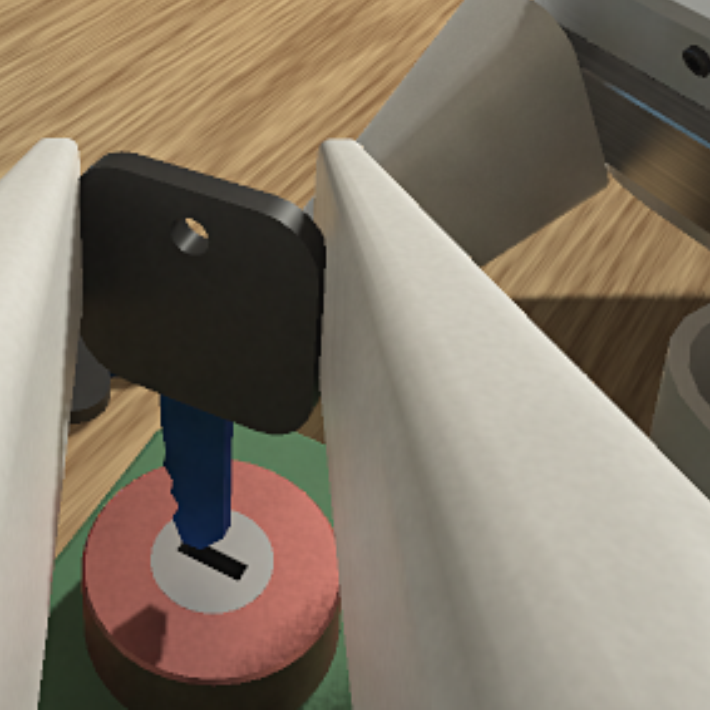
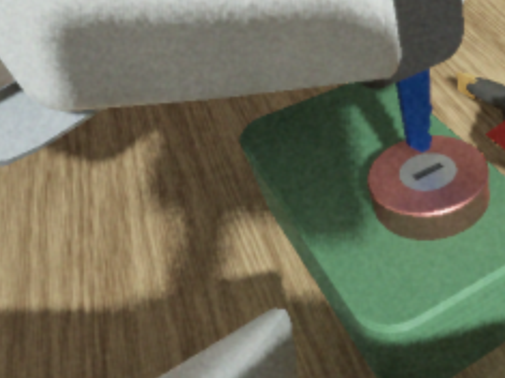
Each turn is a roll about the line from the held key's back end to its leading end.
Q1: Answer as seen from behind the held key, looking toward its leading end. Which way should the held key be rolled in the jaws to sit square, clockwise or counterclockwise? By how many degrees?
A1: 27° counterclockwise

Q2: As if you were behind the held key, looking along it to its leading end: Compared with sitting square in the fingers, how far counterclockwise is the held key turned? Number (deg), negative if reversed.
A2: -27

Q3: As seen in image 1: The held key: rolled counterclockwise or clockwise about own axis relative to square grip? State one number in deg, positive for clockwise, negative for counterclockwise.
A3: 27
